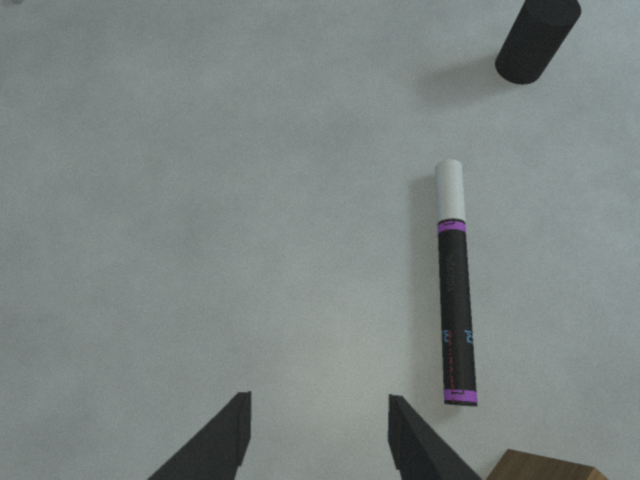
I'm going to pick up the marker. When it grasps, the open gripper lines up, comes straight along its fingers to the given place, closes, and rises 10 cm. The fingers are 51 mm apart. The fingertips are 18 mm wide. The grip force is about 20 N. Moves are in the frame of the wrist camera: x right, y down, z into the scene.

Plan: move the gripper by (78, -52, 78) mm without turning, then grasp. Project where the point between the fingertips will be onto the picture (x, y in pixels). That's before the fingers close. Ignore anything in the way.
(456, 264)

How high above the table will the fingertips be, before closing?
10 mm

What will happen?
It's held firmly, and lifts cleanly.
